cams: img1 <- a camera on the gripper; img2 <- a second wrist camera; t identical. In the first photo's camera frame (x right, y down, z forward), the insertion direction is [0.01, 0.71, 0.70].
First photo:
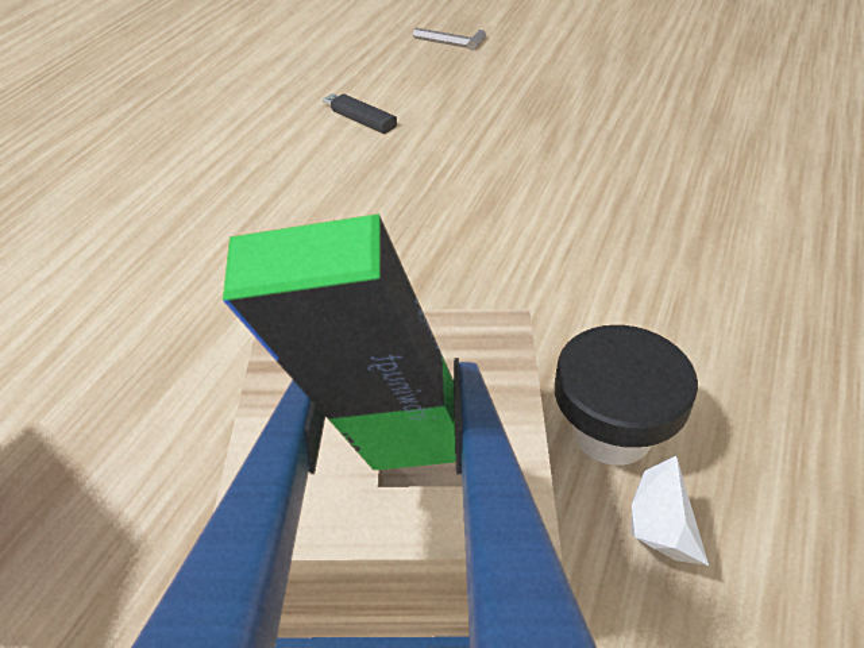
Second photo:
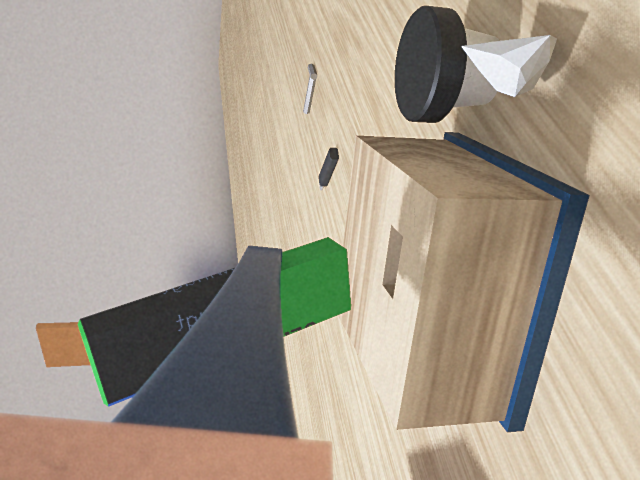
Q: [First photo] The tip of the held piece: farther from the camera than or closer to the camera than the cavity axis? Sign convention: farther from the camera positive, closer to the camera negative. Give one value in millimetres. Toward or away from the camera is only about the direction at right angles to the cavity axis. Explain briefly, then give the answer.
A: The first photo: tip at (422, 444), cavity at (424, 467)
The second photo: tip at (341, 272), cavity at (392, 262)
Let g be the gap along the axis, d the offset away from the first photo's camera, and s the offset to the right in the first photo
s ≈ -0.3 mm
In the first photo it looks 4.7 mm out along the axis: 0.57 g + 0.82 d = 4.7
In the second photo it looks 14.8 mm out along the axis: 0.93 g + 0.34 d - 0.14 s = 14.8
Solving: g = 18.5 mm, d = -7.1 mm
=> -7.1
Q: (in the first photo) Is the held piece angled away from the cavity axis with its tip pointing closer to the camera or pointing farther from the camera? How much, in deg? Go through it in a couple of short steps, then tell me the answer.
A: Tip at (422, 444)
50 mm back along its center line: (350, 333)
If it were straight, that would be at (415, 256)
The difference has a component of 59.7 px closer to the camera
At about 4.29 px/mm, that's 59.7 / 4.29 = 13.9 mm
Its back end leans asin(13.9 / 50) = 16° that way, so its tip points farther from the camera
=> Farther, 16°
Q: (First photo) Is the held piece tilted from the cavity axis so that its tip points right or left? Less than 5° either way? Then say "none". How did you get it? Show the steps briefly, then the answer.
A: Tip at (422, 444)
50 mm back along its center line: (350, 333)
If it were straight, that would be at (415, 256)
The difference has a component of 65.1 px left
At about 6.4 px/mm, that's 65.1 / 6.4 = 10.2 mm
Its back end leans asin(10.2 / 50) = 12° that way, so its tip points right
=> Right
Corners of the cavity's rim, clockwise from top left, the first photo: (379, 449), (470, 448), (471, 486), (377, 487)
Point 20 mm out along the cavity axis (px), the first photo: (422, 412)
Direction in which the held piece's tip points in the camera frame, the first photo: [0.21, 0.47, 0.86]
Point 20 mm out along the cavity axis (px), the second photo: (330, 262)
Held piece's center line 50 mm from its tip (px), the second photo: (178, 332)
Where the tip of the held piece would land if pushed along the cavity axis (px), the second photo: (400, 272)
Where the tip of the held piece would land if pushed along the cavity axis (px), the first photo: (424, 494)
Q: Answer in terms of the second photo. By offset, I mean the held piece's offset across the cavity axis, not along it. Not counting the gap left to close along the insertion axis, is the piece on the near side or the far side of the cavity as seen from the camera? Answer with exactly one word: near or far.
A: near
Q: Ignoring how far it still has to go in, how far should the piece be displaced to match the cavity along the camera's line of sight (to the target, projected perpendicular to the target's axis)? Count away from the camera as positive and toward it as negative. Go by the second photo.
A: +6.4 mm
